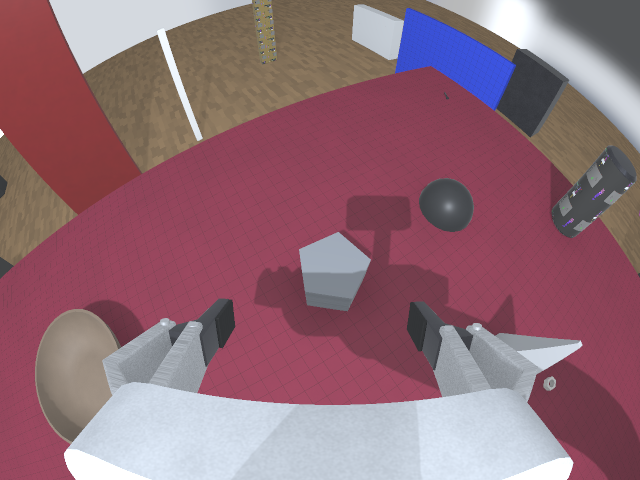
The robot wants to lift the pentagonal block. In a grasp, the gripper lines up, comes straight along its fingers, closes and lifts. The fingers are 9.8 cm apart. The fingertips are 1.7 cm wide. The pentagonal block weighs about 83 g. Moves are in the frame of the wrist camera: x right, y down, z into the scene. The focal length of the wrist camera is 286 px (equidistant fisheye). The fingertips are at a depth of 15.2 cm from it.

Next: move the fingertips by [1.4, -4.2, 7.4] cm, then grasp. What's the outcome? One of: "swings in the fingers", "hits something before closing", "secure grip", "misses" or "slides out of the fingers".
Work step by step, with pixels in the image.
Open fingertips: [277, 239] and [398, 241]
Their height above the table: 4.9 cm
Way in: clear.
Between the pads: nothing. They close 0.5 cm short of it.
Answer: misses

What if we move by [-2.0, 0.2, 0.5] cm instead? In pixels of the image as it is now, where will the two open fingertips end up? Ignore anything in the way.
[205, 312] and [372, 318]

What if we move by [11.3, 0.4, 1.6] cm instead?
[422, 312] and [537, 302]

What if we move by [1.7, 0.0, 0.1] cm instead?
[263, 314] and [435, 313]

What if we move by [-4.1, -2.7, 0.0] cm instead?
[168, 264] and [336, 270]

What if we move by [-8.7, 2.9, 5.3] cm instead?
[157, 323] and [270, 334]

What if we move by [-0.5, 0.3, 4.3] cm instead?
[244, 302] and [382, 305]

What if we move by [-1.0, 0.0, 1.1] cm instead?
[224, 308] and [387, 312]

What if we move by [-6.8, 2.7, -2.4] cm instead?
[120, 357] and [282, 381]
